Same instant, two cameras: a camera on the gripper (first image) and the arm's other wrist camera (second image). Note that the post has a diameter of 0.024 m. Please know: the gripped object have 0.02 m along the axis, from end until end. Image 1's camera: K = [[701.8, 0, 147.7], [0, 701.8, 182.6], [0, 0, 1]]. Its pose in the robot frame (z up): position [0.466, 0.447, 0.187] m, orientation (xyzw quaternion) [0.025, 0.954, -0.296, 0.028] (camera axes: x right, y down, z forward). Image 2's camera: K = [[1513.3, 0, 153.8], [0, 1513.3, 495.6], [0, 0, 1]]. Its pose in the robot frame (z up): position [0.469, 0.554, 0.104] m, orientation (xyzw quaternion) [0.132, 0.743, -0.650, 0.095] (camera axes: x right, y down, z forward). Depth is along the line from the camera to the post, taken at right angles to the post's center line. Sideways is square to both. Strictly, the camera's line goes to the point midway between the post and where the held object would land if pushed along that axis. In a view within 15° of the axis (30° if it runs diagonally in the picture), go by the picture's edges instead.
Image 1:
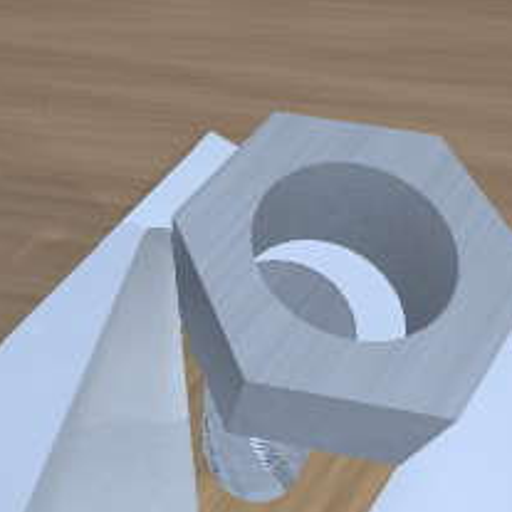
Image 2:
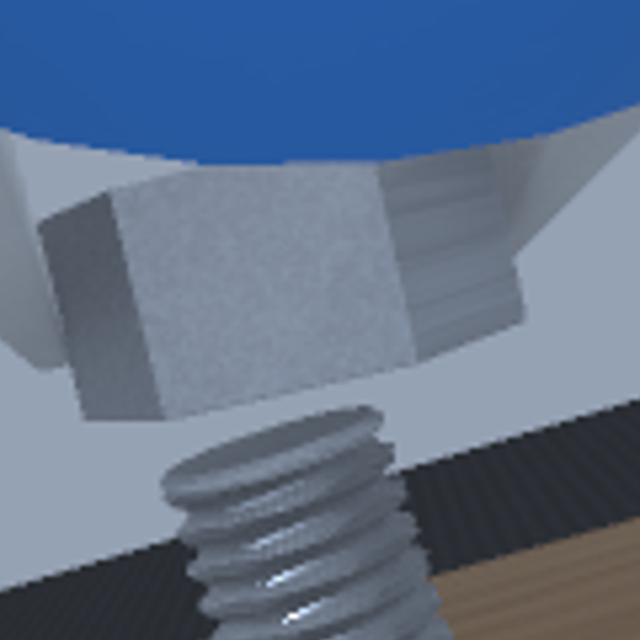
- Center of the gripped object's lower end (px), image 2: (300,373)

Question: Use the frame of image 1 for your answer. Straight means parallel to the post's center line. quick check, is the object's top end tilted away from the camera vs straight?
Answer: yes

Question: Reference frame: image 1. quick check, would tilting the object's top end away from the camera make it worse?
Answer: yes
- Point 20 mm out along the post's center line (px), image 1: (293,263)

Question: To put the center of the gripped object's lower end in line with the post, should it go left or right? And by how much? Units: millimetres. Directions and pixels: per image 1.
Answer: 5 mm left

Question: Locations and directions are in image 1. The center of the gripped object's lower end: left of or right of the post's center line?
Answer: Right
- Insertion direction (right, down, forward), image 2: [0.31, 0.94, 0.14]
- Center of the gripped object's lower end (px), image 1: (318,314)
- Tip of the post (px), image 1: (280,325)
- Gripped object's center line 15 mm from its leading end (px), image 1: (343,265)
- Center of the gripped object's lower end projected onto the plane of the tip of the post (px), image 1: (313,329)
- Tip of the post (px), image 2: (268,441)
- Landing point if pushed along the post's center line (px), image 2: (316,426)
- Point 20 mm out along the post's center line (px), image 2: (206,247)

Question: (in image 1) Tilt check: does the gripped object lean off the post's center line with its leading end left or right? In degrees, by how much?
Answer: 4.2° left

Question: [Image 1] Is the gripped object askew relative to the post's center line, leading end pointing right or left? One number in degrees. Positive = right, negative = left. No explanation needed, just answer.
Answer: -4.2
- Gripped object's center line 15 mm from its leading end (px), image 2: (265,222)
